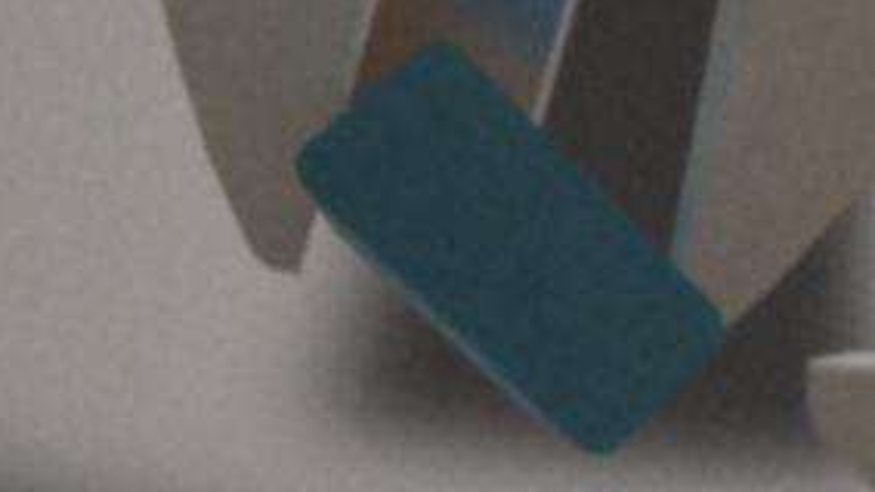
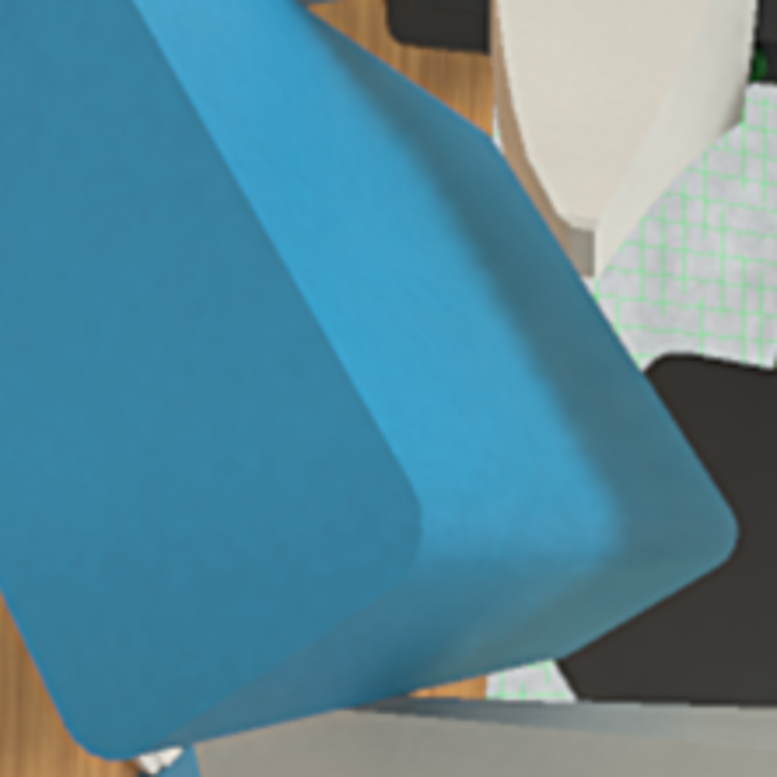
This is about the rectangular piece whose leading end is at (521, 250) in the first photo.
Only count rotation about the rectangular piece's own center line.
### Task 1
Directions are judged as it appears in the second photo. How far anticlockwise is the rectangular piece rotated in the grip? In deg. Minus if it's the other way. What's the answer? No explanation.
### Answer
32
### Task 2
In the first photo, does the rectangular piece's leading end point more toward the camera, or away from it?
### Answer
Toward
